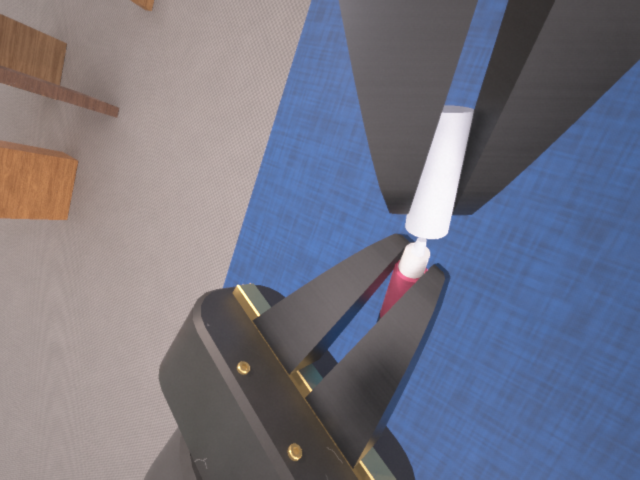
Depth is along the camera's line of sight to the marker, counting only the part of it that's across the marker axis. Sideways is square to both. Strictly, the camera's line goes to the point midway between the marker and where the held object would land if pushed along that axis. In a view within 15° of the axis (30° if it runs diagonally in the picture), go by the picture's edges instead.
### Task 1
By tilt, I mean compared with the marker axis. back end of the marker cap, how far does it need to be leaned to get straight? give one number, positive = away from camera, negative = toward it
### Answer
-13°
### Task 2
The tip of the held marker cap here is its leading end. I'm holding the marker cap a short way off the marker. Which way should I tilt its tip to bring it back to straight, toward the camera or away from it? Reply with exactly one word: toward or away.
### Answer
away
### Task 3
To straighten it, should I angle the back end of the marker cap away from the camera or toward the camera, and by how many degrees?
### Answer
Toward the camera, 13 degrees
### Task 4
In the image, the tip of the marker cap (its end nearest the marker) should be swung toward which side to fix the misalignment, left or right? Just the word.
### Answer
left
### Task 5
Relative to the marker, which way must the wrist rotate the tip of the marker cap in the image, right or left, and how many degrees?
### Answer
Left, 9 degrees
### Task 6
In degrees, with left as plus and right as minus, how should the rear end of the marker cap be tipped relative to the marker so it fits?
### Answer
-9°
